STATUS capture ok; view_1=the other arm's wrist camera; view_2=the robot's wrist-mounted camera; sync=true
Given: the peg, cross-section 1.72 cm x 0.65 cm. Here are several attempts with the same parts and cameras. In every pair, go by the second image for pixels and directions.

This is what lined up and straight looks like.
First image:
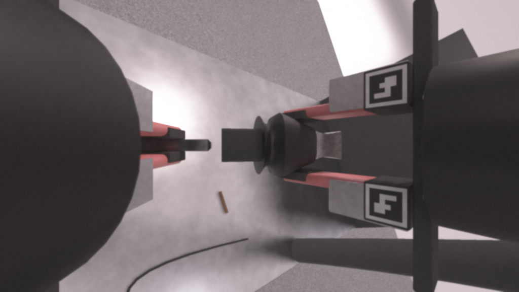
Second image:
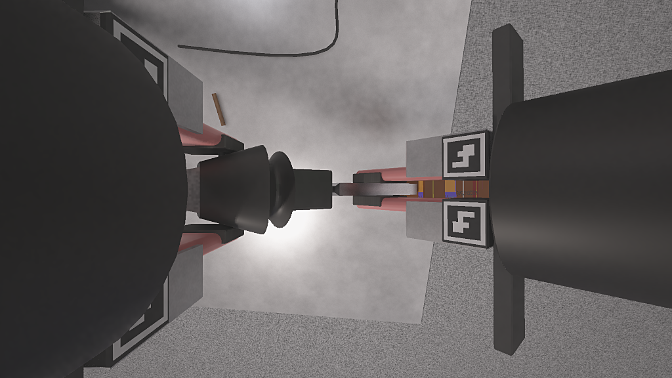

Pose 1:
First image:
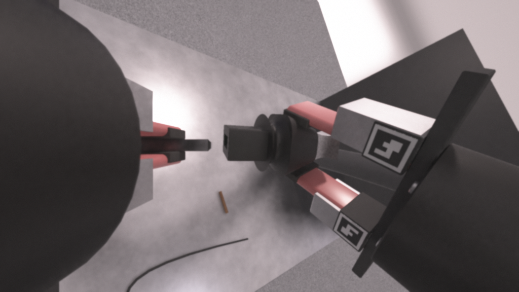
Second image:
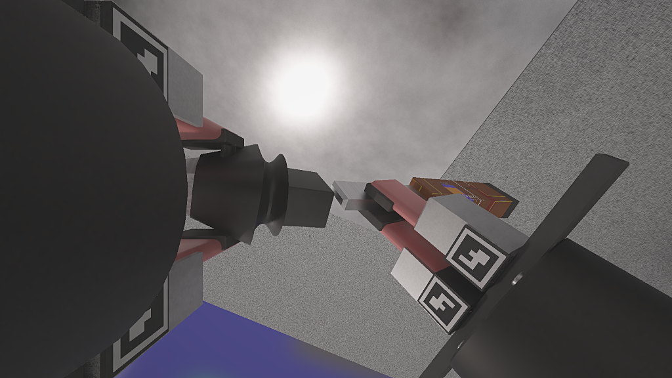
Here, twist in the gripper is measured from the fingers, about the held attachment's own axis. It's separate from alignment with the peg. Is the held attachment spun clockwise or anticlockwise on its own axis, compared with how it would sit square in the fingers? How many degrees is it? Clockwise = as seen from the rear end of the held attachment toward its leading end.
22 degrees clockwise
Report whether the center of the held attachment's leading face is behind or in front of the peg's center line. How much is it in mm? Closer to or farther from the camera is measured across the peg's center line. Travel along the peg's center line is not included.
1.5 mm behind
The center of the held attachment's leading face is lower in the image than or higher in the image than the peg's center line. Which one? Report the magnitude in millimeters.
1.9 mm lower
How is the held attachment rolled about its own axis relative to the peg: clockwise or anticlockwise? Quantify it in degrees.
9 degrees anticlockwise
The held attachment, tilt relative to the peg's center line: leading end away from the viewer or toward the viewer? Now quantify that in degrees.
4 degrees toward
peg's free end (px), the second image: [336, 194]
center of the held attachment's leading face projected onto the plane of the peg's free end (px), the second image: [334, 198]
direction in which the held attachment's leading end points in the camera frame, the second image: [0.90, 0.12, 0.42]
